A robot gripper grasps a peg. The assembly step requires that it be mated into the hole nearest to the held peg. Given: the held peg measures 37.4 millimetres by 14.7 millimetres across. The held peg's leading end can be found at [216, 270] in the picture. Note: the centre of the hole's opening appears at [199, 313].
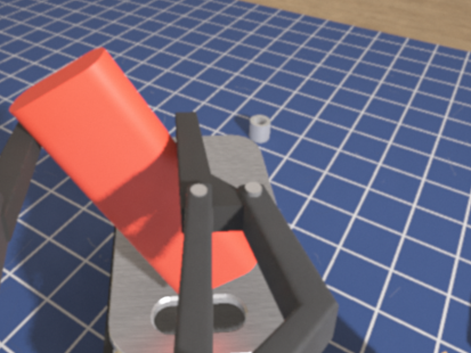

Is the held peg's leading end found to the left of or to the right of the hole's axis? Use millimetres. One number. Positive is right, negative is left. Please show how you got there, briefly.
Tip at [216, 270], hole at [199, 313]
Gap along the axis ≈ 17.3 mm
Pushed straight in, it lands at [215, 298]
Its miss has a component of 15.5 px right
Scale that way ≈ 2.44 px/mm
Offset = 15.5 / 2.44 = 6.4 mm
So: 6.4
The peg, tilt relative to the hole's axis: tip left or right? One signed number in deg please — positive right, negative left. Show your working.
Tip at [216, 270]
50 mm back along its center line: [147, 188]
If it were straight, that would be at [220, 174]
The difference has a component of 72.6 px left
At about 2.81 px/mm, that's 72.6 / 2.81 = 25.8 mm
Its tail end leans asin(25.8 / 50) = 31° that way, so its tip points right
So: 31
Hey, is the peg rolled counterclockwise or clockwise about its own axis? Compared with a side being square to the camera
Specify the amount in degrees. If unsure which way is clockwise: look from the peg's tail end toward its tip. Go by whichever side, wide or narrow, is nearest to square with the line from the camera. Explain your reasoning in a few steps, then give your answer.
Across its tip, its midline runs from [177, 288] to [257, 252]
Square to the camera, that would run from [181, 304] to [249, 238]
So it's rolled about 26° clockwise
So: clockwise, 26 deg
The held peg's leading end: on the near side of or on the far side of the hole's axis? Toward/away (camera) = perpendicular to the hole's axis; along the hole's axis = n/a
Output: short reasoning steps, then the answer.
Tip at [216, 270], hole at [199, 313]
Gap along the axis ≈ 17.3 mm
Pushed straight in, it lands at [215, 298]
Its miss has a component of 15.9 px to the far side
Scale that way ≈ 2.19 px/mm
Offset = 15.9 / 2.19 = 7.3 mm
So: far side
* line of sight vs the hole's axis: 35 deg
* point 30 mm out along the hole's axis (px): [200, 263]
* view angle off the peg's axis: 47 deg
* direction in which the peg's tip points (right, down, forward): [0.52, 0.76, 0.40]
